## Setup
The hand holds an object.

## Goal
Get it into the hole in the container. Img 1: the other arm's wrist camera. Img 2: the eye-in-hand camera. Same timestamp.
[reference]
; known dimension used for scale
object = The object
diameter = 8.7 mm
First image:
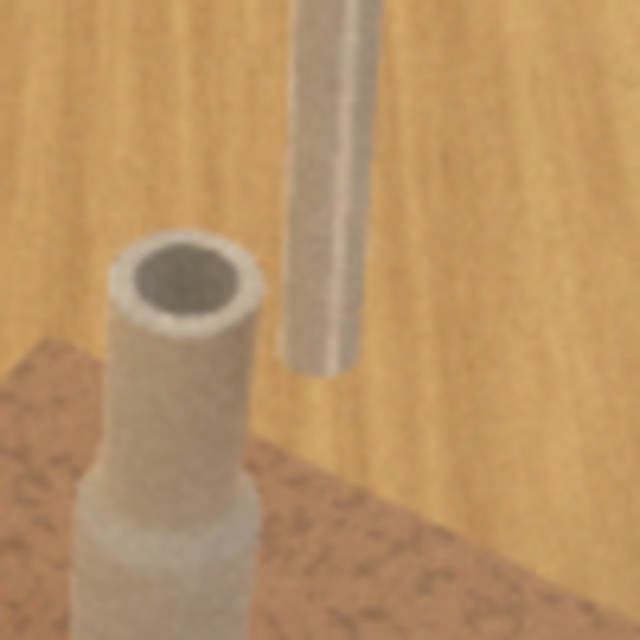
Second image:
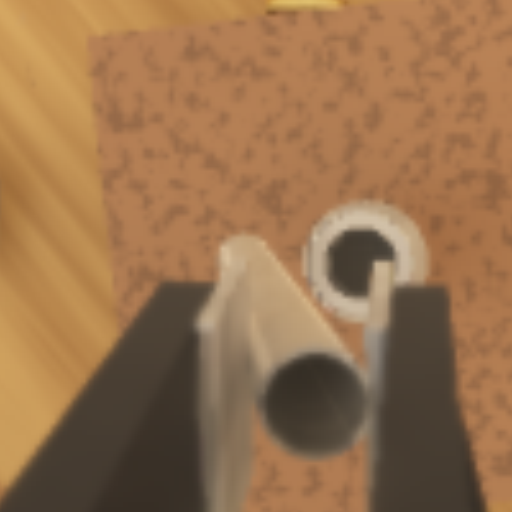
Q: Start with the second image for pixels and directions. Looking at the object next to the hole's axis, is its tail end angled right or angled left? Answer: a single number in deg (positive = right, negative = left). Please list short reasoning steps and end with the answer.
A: Tip at x=244, y=260
50 mm back along its center line: x=258, y=289
If it were straight, that would be at x=205, y=261
The difference has a component of 53.0 px right
At about 7.62 px/mm, that's 53.0 / 7.62 = 7.0 mm
Its tail end leans asin(7.0 / 50) = 8° that way, so its tip points left
Answer: 8

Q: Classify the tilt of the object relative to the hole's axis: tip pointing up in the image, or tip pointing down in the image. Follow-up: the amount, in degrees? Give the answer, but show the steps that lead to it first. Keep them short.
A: Tip at x=244, y=260
50 mm back along its center line: x=258, y=289
If it were straight, that would be at x=205, y=261
The difference has a component of 27.2 px down in the image
At about 7.59 px/mm, that's 27.2 / 7.59 = 3.6 mm
Its tail end leans asin(3.6 / 50) = 4° that way, so its tip points up in the image
Answer: Up, 4°

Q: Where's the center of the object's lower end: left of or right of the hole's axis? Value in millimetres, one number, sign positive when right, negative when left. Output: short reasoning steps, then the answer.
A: Tip at x=244, y=260, hole at x=360, y=263
Gap along the axis ≈ 1.4 mm
Pushed straight in, it lands at x=245, y=260
Its miss has a component of 115.7 px left
Scale that way ≈ 6.11 px/mm
Offset = 115.7 / 6.11 = 18.9 mm
Answer: -18.9
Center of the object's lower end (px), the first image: x=319, y=353
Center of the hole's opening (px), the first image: x=186, y=279
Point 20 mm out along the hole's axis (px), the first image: x=198, y=133
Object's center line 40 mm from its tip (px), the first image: x=337, y=4
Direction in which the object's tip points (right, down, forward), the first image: [0.04, 0.70, 0.71]
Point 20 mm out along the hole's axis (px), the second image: x=357, y=264
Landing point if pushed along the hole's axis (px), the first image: x=318, y=362
